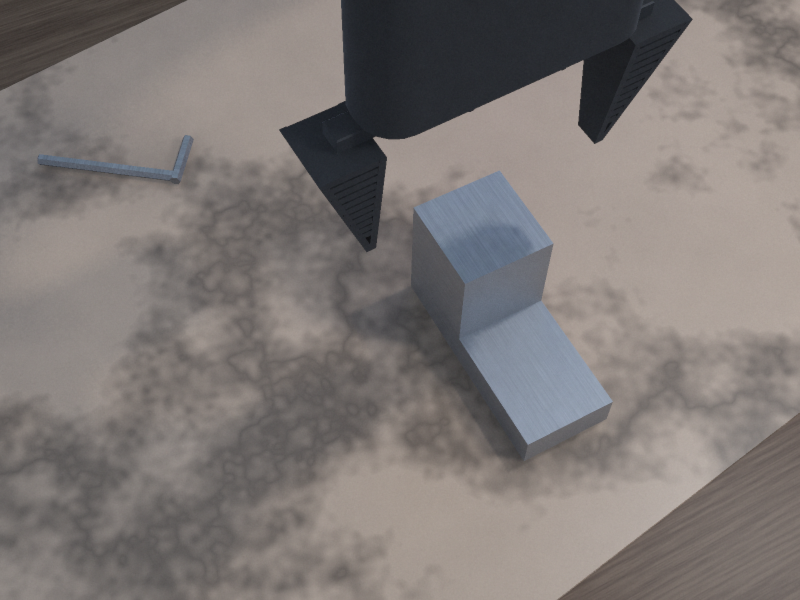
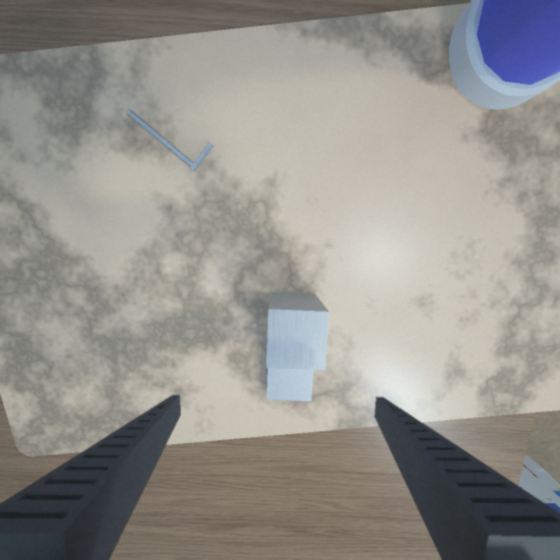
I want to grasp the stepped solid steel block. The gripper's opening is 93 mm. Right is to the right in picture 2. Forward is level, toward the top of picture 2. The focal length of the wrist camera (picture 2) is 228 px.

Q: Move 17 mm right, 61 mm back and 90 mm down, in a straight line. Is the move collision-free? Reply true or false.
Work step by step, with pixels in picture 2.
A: Path of the gripper's tip: [277, 405] to [297, 398]
Height above the table: 109 mm to 18 mm
Nothing is in the way.
Answer: true

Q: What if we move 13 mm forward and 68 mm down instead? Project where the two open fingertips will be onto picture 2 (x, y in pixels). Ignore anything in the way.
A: [217, 328] and [339, 329]

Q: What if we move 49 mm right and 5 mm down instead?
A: [282, 397] and [467, 399]
